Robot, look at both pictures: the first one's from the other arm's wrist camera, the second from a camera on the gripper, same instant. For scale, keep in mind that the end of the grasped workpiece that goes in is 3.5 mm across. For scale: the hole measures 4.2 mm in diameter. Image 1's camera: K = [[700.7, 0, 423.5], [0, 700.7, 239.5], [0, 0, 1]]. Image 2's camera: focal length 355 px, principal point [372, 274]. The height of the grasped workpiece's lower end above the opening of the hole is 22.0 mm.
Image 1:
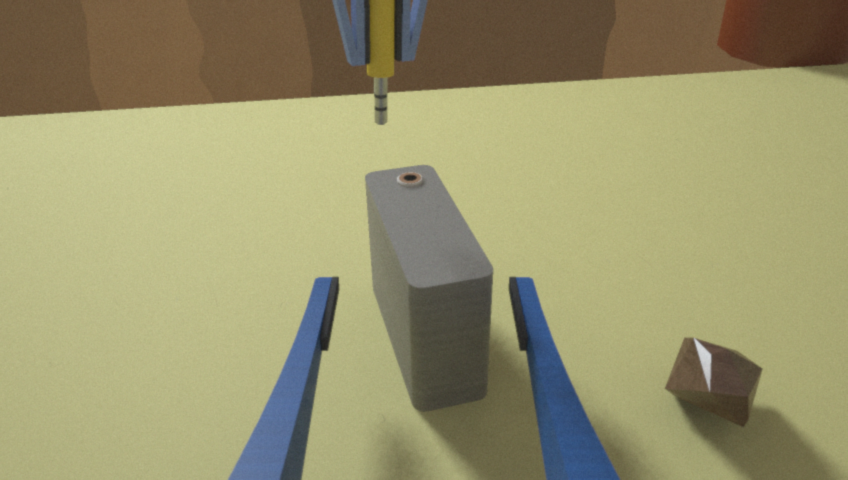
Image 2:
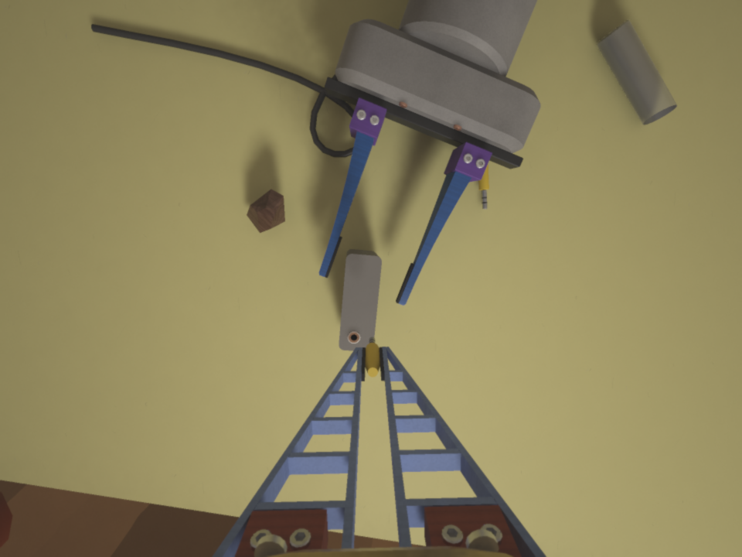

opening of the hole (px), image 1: [410, 177]
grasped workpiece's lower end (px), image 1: [380, 123]
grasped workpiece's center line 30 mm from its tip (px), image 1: [380, 11]
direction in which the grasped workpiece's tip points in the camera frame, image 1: [-0.03, 0.86, 0.52]
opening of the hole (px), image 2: [353, 337]
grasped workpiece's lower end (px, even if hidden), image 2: [372, 339]
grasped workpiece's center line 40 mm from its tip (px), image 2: [372, 370]
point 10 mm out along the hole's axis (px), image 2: [354, 342]
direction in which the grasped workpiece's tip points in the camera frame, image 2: [-0.01, -0.17, 0.98]
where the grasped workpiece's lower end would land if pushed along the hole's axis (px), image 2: [369, 328]
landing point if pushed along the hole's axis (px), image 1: [384, 192]
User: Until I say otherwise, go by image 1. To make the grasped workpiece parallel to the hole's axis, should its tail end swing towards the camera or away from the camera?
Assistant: towards
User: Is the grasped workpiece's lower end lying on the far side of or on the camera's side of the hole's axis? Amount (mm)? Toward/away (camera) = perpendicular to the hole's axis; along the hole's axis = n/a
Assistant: camera's side, 8.5 mm
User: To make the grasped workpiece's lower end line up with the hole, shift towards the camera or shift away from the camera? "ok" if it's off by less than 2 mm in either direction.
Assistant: away
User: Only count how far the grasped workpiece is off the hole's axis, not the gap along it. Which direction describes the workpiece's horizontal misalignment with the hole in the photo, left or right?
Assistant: Left
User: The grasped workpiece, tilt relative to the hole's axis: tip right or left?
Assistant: left
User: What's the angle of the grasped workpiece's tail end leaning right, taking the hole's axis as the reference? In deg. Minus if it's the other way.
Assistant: 2.5
